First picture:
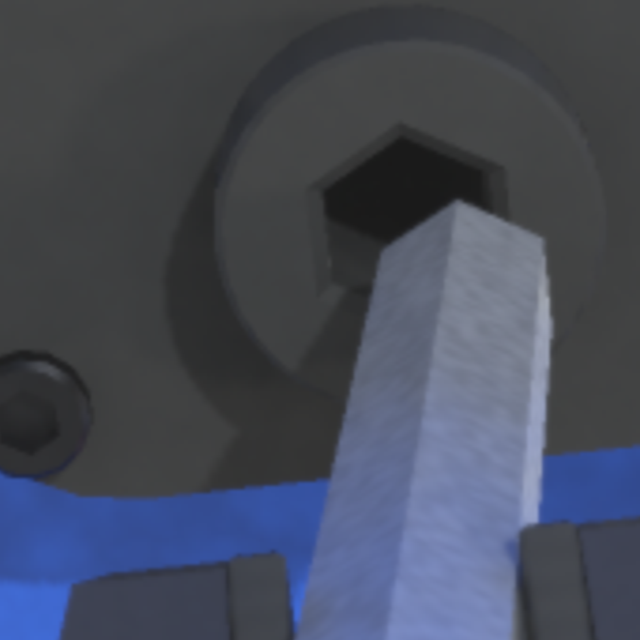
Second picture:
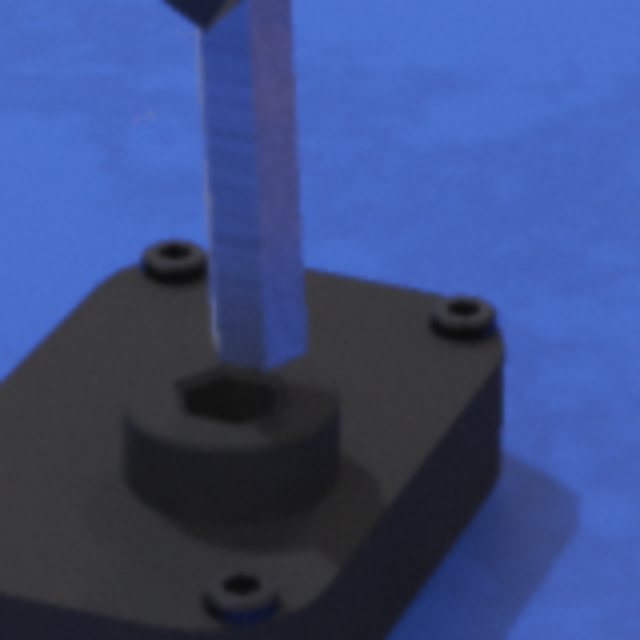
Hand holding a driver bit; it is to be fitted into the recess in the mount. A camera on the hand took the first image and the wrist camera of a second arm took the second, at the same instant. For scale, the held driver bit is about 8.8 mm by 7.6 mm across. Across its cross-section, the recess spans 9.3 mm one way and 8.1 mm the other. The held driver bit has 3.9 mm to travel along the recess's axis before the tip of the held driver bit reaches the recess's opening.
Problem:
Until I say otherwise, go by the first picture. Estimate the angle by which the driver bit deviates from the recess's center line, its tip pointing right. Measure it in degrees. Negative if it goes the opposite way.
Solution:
6
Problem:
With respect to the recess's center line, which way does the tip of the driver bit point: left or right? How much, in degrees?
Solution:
Right, 6 deg
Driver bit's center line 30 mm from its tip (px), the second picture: (244, 48)
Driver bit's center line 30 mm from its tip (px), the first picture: (432, 525)
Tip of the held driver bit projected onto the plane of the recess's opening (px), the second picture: (260, 385)
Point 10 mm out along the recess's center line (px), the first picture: (420, 296)
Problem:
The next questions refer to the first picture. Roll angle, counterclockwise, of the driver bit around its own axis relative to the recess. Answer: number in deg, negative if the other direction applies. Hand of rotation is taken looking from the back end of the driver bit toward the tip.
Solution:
0
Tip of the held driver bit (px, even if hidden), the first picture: (467, 285)
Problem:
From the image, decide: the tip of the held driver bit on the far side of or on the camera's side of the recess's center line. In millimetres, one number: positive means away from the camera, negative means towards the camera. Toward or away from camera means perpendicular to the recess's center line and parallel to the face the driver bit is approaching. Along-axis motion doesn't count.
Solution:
1.8
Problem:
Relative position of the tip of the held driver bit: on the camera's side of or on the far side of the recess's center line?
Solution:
Far side
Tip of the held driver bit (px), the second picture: (259, 346)
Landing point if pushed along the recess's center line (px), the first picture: (462, 261)
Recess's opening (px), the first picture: (410, 233)
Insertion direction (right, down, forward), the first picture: [-0.03, -0.31, 0.95]
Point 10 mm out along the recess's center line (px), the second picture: (230, 293)
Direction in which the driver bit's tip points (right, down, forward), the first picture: [0.07, -0.32, 0.95]
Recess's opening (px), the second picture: (231, 394)
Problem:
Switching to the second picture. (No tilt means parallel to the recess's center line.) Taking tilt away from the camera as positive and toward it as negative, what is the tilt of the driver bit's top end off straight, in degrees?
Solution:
-5°
